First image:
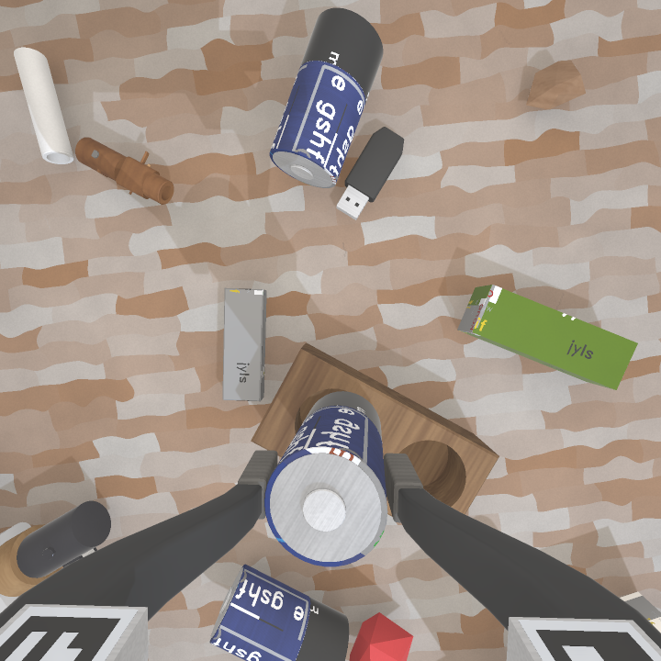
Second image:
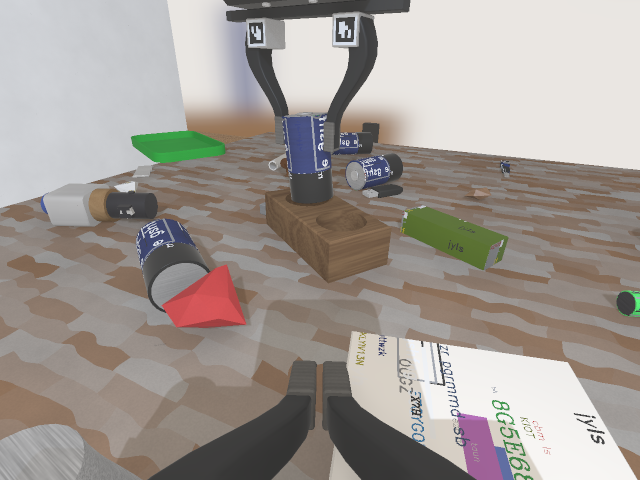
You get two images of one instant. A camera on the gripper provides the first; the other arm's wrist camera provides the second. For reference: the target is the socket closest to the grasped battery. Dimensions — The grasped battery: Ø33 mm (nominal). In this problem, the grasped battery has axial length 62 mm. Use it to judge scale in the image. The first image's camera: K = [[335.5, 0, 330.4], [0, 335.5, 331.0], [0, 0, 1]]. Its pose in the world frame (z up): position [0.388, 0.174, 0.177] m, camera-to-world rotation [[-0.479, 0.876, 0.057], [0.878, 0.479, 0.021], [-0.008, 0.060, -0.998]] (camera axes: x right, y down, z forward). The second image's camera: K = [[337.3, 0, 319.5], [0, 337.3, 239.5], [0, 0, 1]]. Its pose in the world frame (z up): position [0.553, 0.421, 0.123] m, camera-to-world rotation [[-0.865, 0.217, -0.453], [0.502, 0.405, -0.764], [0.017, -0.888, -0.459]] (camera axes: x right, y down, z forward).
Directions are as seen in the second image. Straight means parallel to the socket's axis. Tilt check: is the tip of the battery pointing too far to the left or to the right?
right
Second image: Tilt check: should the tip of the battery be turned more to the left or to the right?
left
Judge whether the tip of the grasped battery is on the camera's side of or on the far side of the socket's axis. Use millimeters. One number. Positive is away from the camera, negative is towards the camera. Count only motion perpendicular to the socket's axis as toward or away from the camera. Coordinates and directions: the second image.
-2.4
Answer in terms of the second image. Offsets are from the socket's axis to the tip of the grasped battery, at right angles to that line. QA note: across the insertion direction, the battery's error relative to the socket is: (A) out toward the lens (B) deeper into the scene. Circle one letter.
A
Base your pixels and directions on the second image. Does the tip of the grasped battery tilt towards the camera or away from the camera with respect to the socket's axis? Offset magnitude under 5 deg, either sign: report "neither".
neither
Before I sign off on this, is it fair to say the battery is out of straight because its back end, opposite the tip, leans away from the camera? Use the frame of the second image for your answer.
Yes
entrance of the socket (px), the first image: (333, 426)
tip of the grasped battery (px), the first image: (343, 427)
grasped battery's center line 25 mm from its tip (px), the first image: (337, 451)
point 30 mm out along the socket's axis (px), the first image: (332, 455)
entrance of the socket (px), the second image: (307, 198)
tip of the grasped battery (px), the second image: (312, 197)
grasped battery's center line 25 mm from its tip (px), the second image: (309, 165)
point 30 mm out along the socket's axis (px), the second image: (307, 160)
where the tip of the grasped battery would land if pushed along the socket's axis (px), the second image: (312, 199)
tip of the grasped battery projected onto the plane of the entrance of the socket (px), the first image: (343, 426)
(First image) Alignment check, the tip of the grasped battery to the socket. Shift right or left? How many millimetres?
4.6 mm left
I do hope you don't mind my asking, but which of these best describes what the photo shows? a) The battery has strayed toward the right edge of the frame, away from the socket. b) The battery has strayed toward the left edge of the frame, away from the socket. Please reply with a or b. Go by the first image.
a
